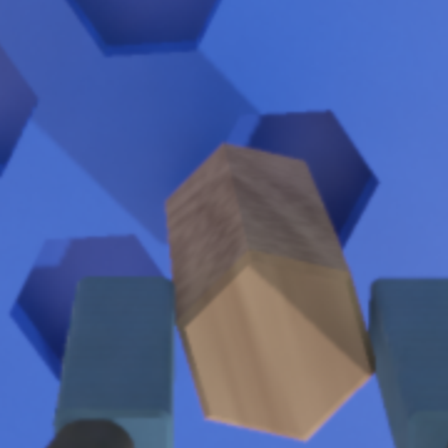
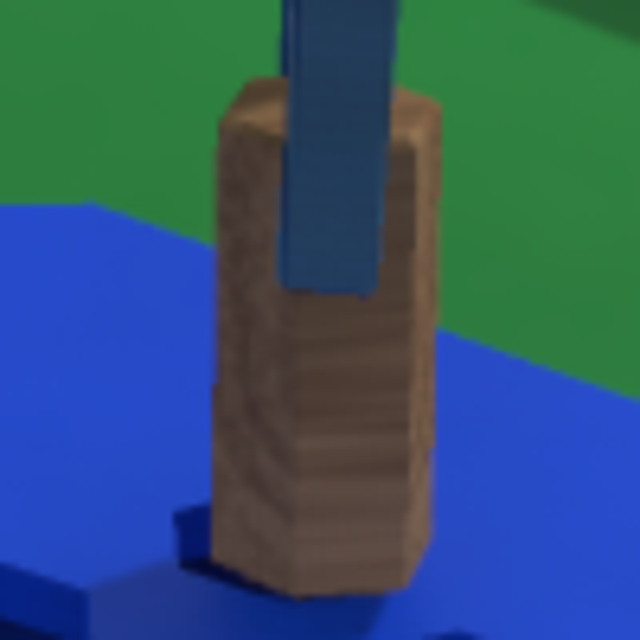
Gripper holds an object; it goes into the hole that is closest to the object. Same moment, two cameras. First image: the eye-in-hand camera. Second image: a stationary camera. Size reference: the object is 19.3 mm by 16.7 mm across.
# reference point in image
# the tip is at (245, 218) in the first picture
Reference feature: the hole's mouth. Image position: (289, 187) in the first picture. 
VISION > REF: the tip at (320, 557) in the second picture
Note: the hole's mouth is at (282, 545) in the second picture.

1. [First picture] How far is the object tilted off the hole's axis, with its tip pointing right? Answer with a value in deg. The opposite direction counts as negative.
-2

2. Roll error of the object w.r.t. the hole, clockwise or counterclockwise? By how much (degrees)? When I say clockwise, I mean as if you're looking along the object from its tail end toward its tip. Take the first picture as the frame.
Clockwise, 18°

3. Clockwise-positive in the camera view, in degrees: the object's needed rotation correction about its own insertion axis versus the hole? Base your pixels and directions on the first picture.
-18°

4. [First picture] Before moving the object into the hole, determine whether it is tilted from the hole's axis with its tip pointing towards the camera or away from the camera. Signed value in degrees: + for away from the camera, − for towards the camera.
2

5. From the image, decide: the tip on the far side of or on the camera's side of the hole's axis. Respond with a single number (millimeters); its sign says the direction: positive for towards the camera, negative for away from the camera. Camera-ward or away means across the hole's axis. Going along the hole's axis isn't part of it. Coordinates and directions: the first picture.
-2.3

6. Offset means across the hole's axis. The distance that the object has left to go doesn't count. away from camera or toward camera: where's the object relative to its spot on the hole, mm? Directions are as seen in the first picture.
away from camera, 2.3 mm
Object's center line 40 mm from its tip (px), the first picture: (276, 344)
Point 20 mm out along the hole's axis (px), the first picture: (301, 248)
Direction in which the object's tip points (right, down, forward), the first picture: [-0.01, -0.17, 0.99]
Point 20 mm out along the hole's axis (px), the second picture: (297, 337)
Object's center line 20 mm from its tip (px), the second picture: (325, 342)
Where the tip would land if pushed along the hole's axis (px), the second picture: (319, 577)
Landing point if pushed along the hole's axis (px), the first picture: (245, 212)
